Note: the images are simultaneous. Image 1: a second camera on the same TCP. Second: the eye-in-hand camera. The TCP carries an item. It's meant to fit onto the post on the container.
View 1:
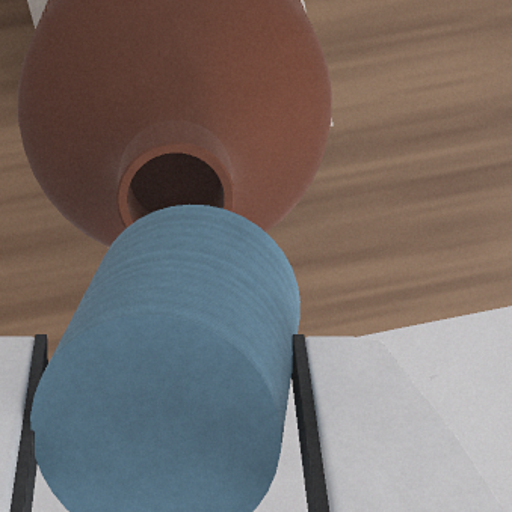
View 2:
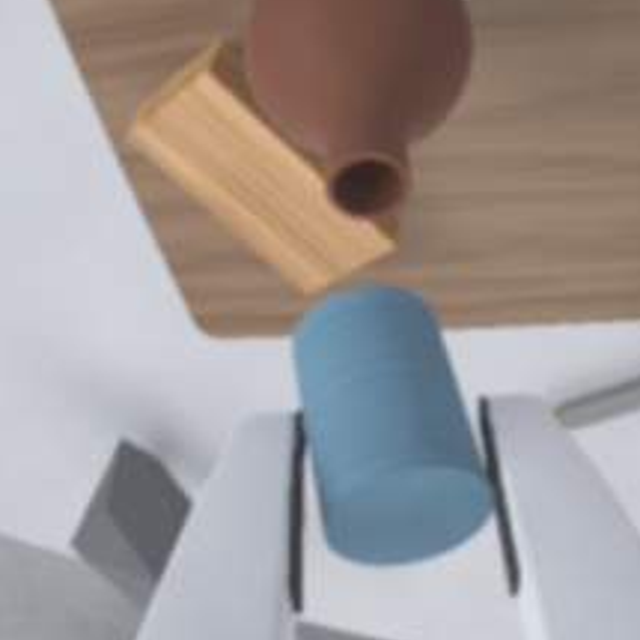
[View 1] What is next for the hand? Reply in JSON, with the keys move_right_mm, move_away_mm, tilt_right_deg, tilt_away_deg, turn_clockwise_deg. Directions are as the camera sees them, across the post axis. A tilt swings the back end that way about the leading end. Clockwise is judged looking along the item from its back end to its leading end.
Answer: {"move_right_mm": -1.8, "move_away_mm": -0.1, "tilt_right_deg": 8, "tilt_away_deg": 0, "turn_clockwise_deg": 0}

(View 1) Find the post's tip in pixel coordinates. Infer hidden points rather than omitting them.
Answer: (175, 199)

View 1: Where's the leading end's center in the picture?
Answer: (196, 302)

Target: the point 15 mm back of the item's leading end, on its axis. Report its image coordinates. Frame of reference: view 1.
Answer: (175, 367)

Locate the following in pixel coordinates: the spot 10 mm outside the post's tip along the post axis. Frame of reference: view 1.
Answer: (176, 228)

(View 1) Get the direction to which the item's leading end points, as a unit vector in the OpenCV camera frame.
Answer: [0.13, -0.21, 0.97]

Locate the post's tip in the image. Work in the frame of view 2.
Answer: (368, 188)

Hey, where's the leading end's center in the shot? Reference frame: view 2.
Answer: (365, 339)

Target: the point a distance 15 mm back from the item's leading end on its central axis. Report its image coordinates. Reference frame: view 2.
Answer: (387, 430)

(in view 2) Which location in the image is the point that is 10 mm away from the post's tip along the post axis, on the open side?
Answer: (371, 230)

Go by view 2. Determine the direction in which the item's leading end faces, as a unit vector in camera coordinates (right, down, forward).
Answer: [-0.20, -0.65, 0.73]

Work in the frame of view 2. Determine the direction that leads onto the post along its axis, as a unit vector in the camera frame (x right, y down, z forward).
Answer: [-0.07, -0.67, 0.74]

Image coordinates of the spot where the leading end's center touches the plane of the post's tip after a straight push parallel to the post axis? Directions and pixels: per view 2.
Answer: (356, 188)

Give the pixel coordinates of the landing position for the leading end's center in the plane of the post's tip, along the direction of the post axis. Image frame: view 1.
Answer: (192, 200)
